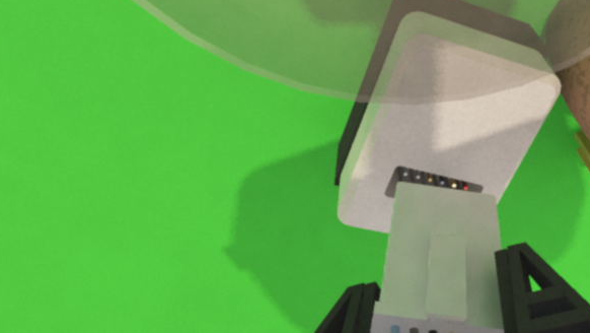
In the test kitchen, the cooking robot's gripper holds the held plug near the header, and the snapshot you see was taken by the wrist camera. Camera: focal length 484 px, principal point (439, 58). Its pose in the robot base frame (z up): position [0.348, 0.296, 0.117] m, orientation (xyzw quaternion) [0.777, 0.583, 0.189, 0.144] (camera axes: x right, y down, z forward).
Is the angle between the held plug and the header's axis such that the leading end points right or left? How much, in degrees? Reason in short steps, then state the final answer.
Leading end at (443, 201)
20 mm back along its center line: (441, 285)
If it were straight, that would be at (459, 282)
The difference has a component of 17.5 px left
At about 5.67 px/mm, that's 17.5 / 5.67 = 3.1 mm
Its rear end leans asin(3.1 / 20) = 9° that way, so its leading end points right
Answer: right, 9°
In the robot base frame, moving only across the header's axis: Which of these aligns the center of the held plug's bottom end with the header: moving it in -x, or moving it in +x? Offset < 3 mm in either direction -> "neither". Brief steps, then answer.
Move right ≈ -1.6 mm, along [0.12, 0.99, 0.00]
Move away from the camera ≈ 2.6 mm, along [0.99, -0.12, 0.00]
x: -1.6 × 0.12 + 2.6 × 0.99 = 2.4 mm
Answer: neither
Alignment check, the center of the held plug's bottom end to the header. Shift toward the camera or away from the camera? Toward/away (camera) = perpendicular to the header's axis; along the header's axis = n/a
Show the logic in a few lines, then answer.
Leading end at (443, 201), header at (434, 190)
Gap along the axis ≈ 6.7 mm
Pushed straight in, it lands at (439, 180)
Its miss has a component of 8.7 px toward the camera
Scale that way ≈ 3.4 px/mm
Offset = 8.7 / 3.4 = 2.6 mm
Answer: away
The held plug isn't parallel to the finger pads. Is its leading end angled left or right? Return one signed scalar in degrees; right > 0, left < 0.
2
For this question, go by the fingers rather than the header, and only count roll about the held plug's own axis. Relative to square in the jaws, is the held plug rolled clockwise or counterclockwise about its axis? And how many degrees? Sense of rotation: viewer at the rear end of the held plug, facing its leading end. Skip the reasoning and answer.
clockwise, 29°
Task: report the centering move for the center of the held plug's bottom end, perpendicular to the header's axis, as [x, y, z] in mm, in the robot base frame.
[2.3, -1.9, 0.0]
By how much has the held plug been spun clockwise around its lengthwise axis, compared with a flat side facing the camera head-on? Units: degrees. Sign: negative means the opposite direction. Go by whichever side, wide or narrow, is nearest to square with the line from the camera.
9
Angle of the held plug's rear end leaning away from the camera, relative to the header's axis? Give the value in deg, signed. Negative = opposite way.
1
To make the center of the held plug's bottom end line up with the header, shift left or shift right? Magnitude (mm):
left, 1.6 mm
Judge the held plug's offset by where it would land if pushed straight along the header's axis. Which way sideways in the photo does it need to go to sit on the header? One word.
left
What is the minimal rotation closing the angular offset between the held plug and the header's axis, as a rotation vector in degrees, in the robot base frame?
[-9, 0, 0]
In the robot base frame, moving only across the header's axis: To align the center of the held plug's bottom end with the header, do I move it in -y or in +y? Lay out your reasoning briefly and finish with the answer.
Move right ≈ -1.6 mm, along [0.12, 0.99, 0.00]
Move away from the camera ≈ 2.6 mm, along [0.99, -0.12, 0.00]
y: -1.6 × 0.99 + 2.6 × -0.12 = -1.9 mm
Answer: -y
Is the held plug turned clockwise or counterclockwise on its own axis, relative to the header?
counterclockwise
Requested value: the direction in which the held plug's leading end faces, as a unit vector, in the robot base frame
[0.00, 0.16, -0.99]
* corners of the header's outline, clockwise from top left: (396, 164), (485, 185), (469, 214), (382, 195)
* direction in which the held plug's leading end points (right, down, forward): [0.02, -0.48, 0.88]
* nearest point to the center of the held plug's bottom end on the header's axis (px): (438, 212)
